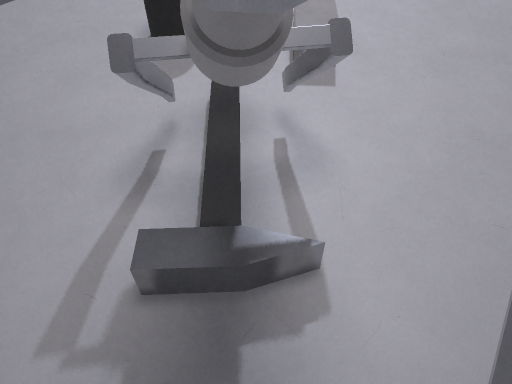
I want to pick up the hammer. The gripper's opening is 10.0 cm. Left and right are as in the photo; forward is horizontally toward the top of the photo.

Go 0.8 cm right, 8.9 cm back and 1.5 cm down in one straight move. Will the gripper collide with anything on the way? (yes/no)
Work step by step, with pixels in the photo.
Path of the gripper's tip: (229, 86) to (235, 164)
Height above the table: 3.6 cm to 2.1 cm
Nothing is in the way.
Answer: no
